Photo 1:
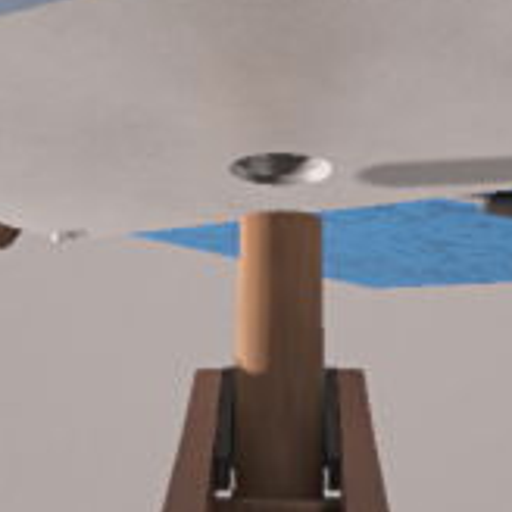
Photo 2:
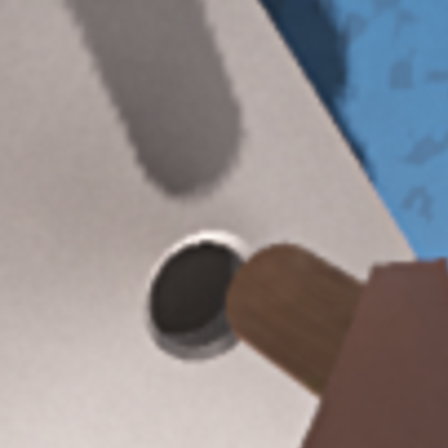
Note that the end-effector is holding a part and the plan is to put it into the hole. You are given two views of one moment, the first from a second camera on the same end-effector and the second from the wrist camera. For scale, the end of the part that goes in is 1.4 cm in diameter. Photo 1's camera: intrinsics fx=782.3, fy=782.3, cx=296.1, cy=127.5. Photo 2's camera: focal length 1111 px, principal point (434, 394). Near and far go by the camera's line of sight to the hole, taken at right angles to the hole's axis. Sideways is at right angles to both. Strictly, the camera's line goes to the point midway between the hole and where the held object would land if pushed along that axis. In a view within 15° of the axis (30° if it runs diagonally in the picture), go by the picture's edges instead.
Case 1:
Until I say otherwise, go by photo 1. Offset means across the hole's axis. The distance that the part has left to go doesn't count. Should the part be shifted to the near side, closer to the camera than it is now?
Yes
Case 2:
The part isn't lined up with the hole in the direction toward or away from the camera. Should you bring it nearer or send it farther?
Nearer
